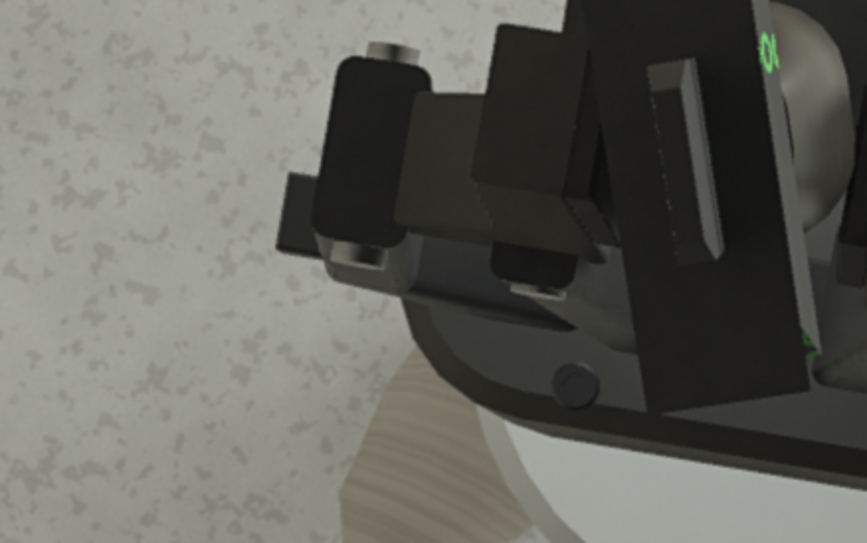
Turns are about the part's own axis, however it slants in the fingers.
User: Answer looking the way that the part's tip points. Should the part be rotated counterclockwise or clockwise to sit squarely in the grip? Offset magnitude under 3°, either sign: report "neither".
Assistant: Counterclockwise
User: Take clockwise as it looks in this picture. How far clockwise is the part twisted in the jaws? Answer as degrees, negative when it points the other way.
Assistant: -18
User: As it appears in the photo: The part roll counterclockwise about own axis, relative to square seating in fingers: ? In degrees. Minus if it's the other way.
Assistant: 18
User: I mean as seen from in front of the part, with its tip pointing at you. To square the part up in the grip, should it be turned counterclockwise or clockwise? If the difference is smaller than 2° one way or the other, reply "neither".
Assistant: Clockwise
